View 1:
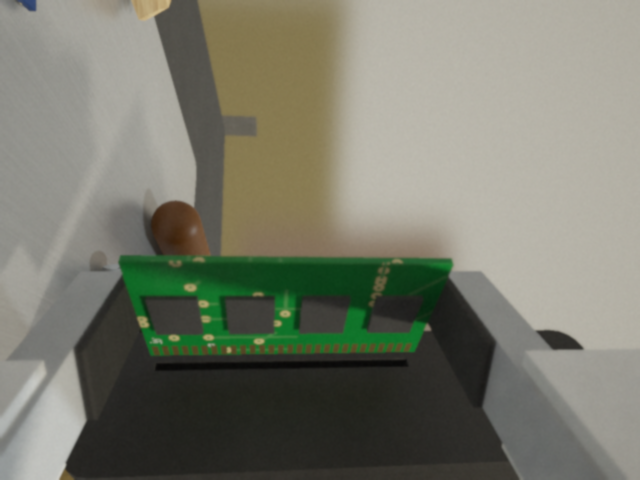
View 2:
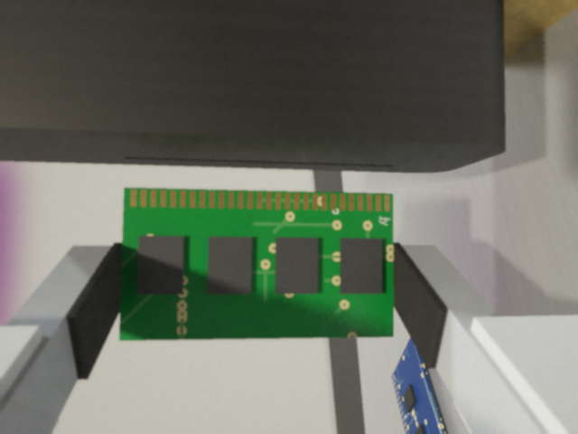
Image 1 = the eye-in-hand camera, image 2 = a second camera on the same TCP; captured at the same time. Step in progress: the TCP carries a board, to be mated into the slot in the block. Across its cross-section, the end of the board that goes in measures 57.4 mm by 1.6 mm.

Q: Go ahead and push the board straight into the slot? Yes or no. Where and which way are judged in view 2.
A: Yes. It's lined up and straight, so guide it straight in.

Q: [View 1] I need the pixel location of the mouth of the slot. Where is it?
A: (285, 364)

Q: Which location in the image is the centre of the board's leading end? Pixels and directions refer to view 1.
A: (286, 350)

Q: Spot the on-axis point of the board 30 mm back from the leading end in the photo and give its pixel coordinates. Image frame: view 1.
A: (292, 264)

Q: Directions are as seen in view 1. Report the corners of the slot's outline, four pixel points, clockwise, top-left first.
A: (158, 362), (404, 358), (405, 366), (157, 370)

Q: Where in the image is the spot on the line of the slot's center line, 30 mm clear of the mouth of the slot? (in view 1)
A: (290, 284)

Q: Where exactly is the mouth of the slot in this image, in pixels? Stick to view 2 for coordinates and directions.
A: (263, 162)

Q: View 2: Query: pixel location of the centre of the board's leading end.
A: (262, 190)

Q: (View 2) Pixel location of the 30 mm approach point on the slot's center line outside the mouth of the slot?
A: (261, 302)

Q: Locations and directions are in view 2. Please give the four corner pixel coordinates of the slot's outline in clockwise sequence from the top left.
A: (127, 157), (392, 165), (389, 166), (129, 158)

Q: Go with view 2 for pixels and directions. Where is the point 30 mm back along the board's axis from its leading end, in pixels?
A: (260, 332)

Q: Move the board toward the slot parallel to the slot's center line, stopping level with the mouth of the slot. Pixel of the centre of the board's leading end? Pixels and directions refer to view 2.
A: (263, 162)

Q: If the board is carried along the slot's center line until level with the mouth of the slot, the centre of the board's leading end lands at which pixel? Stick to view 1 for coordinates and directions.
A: (285, 364)

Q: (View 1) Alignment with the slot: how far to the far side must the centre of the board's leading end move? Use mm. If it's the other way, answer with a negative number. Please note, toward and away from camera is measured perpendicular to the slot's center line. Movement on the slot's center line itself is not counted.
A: 0.0

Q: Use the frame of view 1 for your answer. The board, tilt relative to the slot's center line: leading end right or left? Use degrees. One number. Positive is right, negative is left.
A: 0

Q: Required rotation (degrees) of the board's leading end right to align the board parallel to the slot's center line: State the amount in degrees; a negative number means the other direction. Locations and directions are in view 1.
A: 0
